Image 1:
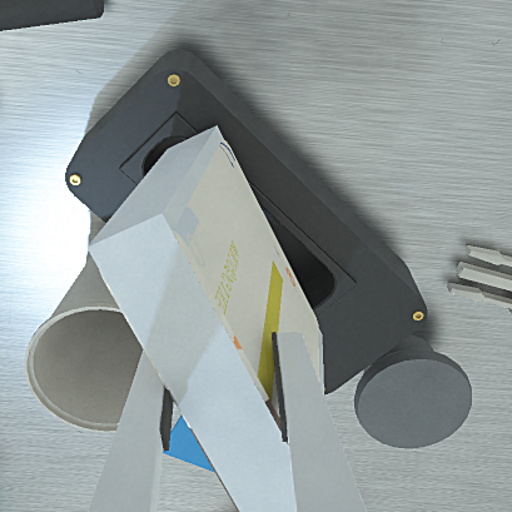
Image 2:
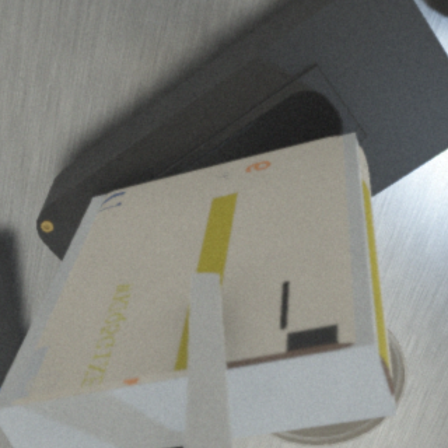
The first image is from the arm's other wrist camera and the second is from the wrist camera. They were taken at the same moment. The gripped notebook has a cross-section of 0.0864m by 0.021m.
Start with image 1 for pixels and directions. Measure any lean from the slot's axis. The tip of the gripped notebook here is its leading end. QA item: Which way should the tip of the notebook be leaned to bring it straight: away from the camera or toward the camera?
The tip should be leaned 6.9° toward the camera.
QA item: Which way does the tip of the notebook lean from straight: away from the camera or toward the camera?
The tip leans 6.9° away from the camera.
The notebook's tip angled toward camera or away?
away
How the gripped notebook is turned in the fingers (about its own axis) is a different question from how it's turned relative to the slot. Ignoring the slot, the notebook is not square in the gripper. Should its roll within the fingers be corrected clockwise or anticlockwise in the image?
Clockwise
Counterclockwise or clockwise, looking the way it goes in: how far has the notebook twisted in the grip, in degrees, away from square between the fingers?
counterclockwise, 21.0 degrees
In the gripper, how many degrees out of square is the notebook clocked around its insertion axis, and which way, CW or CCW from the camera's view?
21.0° CCW
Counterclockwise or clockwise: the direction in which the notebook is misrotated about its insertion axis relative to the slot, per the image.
clockwise
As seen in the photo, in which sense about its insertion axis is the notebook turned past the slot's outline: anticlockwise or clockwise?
clockwise
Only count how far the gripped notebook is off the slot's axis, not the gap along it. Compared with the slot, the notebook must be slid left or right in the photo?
Left
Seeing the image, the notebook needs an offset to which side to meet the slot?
The left
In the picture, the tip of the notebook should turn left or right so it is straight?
left
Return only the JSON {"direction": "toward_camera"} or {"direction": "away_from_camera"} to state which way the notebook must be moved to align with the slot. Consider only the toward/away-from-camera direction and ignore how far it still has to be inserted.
{"direction": "toward_camera"}
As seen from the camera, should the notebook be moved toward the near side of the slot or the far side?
near
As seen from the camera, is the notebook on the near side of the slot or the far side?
far
